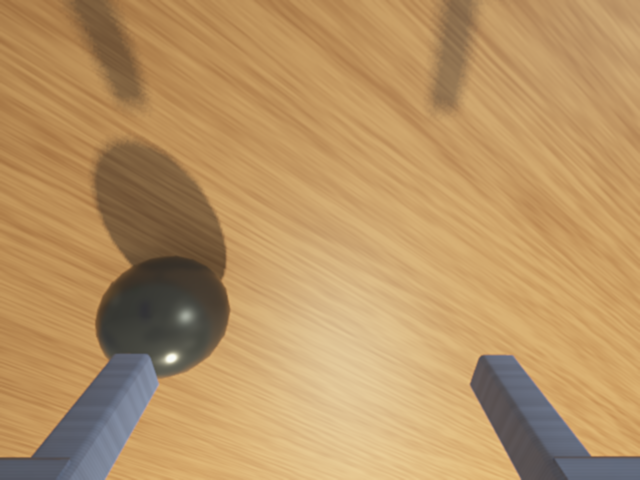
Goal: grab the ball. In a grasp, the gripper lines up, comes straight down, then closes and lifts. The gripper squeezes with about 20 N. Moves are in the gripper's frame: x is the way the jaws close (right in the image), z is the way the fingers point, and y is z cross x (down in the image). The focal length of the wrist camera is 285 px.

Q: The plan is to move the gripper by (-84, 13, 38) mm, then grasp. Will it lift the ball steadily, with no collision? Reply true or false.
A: true

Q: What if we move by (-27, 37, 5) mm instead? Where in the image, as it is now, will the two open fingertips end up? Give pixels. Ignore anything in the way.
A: (114, 425) and (373, 425)

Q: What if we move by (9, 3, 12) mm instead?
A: (202, 347) and (479, 348)

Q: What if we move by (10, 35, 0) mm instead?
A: (205, 436) and (476, 436)

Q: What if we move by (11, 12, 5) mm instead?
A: (202, 382) and (487, 382)

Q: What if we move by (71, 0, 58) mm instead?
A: (358, 272) and (556, 273)

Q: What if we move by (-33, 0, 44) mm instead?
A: (132, 286) and (352, 287)

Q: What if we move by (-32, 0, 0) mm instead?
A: (50, 369) and (370, 369)
